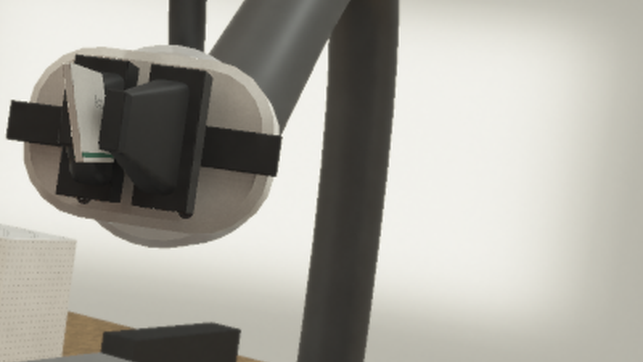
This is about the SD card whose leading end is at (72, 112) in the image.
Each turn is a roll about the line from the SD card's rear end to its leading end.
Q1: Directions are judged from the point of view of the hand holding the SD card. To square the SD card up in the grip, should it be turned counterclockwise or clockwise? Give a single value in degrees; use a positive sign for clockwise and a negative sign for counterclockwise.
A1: -15

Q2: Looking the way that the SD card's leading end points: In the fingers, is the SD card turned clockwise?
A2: Yes
